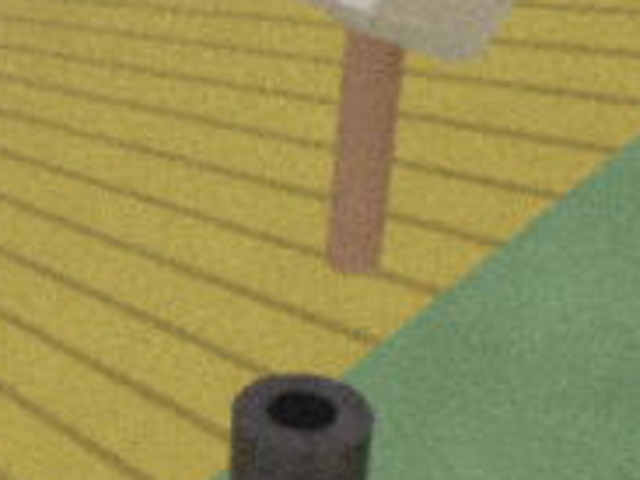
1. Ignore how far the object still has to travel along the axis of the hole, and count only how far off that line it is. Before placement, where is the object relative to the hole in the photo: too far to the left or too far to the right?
It's too far to the right.
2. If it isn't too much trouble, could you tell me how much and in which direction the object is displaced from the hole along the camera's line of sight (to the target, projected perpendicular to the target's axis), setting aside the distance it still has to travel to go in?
4 mm away from the camera
